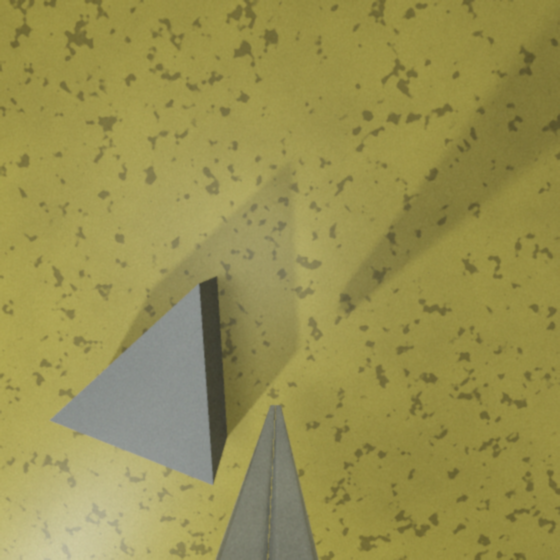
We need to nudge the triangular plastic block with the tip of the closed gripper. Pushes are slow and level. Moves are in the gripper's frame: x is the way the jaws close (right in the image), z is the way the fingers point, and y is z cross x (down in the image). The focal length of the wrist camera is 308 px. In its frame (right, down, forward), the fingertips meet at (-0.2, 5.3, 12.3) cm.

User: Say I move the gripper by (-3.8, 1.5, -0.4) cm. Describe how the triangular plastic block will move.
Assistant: It slides, and turns clockwise by about 20° (seen from above).

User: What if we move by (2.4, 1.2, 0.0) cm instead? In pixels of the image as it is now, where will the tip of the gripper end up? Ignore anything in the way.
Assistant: (331, 438)
